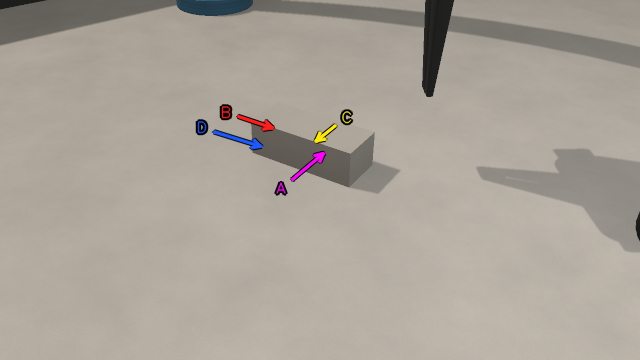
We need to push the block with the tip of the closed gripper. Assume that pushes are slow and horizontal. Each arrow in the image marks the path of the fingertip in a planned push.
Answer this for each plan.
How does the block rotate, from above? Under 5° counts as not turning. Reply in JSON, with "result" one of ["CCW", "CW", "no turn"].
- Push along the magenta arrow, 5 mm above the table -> {"result": "CCW"}
